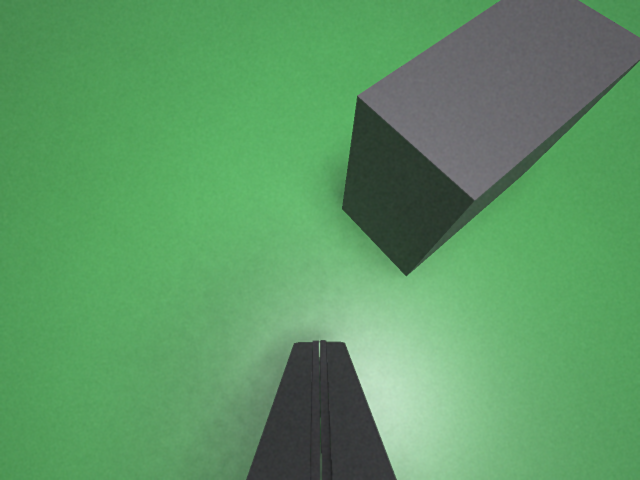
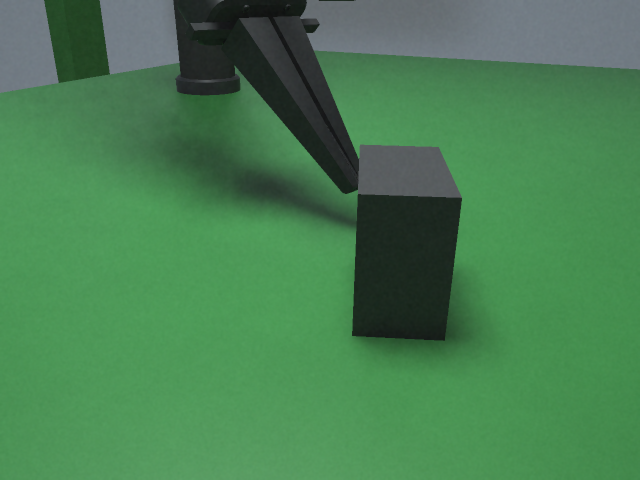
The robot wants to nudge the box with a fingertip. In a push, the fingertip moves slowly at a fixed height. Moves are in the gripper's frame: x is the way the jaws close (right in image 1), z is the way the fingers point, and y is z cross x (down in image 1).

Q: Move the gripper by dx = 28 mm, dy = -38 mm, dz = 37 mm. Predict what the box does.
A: It slides, and turns clockwise by about 5° (seen from above).

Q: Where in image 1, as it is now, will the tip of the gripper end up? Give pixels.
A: (396, 192)

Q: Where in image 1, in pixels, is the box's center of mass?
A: (463, 145)

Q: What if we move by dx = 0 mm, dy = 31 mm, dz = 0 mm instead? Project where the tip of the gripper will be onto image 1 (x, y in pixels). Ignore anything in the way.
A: (320, 424)

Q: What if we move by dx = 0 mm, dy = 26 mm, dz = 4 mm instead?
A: (320, 404)

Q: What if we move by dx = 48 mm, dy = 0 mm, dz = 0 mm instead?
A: (480, 349)

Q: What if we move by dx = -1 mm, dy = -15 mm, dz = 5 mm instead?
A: (315, 300)

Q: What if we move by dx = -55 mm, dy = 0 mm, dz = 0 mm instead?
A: (132, 354)

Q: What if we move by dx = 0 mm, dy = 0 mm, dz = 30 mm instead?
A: (318, 296)

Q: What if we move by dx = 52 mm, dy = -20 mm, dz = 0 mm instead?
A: (510, 290)
